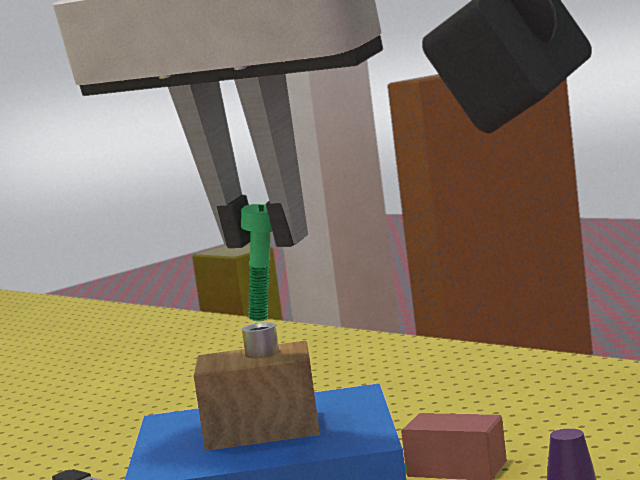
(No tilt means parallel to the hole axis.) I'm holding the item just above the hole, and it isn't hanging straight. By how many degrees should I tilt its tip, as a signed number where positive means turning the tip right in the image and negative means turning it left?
9°
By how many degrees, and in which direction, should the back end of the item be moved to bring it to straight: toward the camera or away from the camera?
7°, away from the camera
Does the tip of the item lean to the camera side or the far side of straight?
It leans to the far side, by 7°.
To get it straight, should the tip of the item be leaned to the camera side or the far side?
Lean it 7° to the camera side.
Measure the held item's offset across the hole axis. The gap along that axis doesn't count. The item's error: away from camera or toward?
Toward the camera.
